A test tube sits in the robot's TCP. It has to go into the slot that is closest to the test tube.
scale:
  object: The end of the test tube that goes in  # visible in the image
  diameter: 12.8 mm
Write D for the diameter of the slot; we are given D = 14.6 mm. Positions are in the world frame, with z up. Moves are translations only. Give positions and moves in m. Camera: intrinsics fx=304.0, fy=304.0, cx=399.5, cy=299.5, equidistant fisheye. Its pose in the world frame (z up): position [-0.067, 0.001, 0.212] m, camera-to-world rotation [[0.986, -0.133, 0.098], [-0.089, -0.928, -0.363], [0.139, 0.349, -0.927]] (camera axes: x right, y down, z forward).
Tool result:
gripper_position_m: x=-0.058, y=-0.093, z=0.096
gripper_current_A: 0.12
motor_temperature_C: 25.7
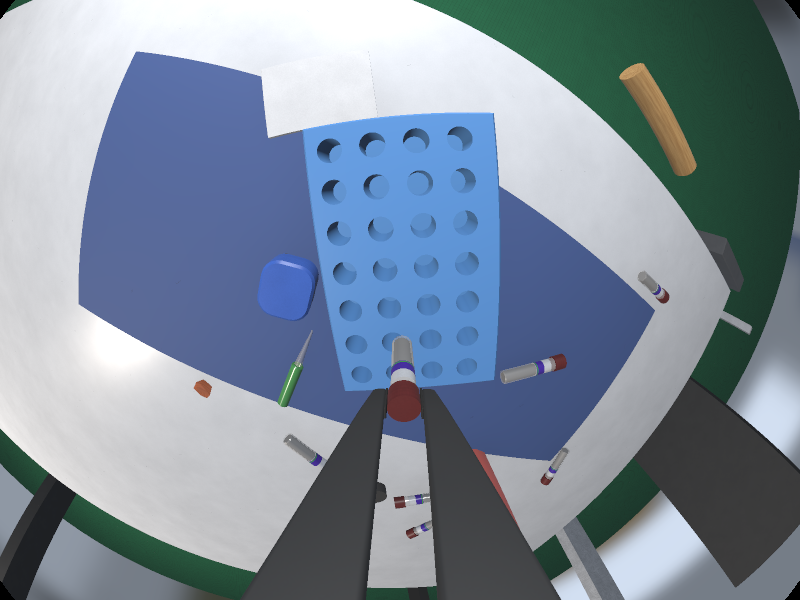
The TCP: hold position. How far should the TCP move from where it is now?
x=0.000, y=0.000, z=0.000
